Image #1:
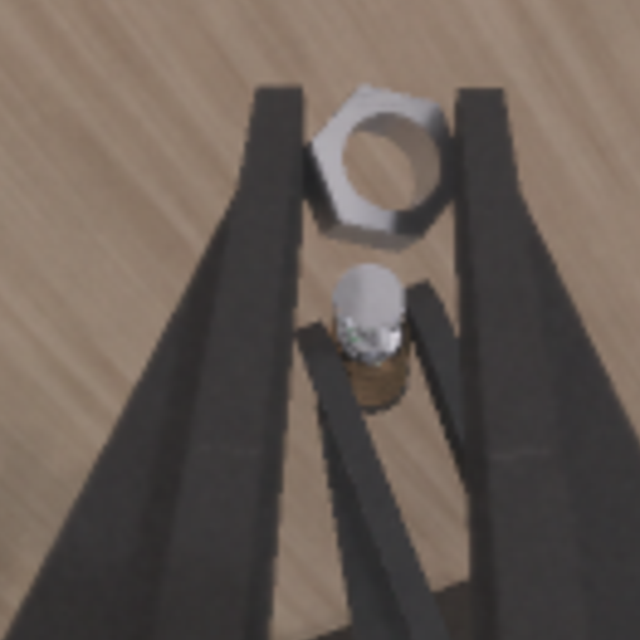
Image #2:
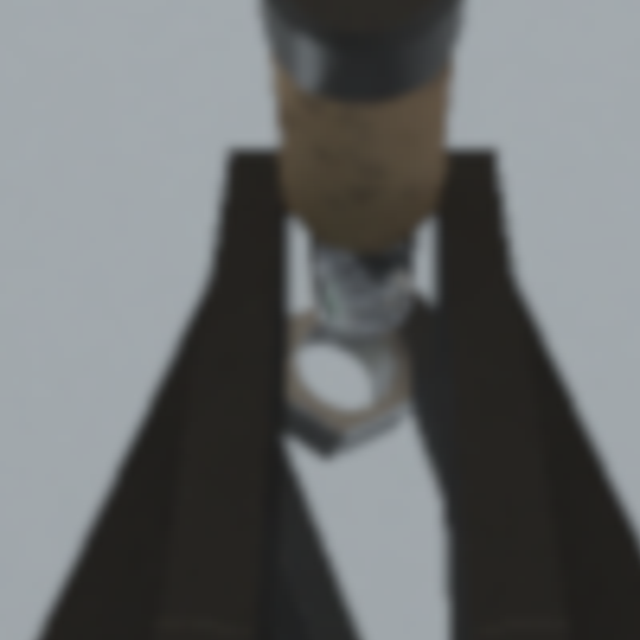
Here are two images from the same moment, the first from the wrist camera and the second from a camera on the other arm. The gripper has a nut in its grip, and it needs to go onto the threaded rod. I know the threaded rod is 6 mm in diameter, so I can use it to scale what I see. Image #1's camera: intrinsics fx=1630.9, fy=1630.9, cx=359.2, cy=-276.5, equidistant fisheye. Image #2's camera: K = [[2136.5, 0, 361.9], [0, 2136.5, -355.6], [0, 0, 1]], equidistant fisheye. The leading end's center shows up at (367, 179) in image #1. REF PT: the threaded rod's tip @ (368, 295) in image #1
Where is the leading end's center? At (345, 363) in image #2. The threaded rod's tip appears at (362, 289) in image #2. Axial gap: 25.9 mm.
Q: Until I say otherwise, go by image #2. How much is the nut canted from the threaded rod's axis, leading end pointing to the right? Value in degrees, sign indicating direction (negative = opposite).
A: 17
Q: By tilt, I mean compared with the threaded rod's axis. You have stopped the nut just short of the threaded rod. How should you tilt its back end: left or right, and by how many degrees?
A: Right, 17°
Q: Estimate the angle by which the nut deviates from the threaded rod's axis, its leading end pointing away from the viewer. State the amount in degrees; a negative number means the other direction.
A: 8
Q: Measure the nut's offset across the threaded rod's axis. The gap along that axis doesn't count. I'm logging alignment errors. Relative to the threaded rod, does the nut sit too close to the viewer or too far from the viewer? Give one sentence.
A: It sits too far from the viewer.
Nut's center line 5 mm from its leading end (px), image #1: (391, 161)
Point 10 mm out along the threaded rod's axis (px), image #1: (367, 269)
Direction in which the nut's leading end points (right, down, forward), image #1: [-0.30, 0.49, 0.82]
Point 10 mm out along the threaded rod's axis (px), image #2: (362, 336)
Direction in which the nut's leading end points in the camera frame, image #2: [0.28, -0.65, -0.71]
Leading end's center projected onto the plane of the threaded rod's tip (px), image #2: (342, 248)
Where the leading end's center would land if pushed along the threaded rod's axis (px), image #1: (369, 264)
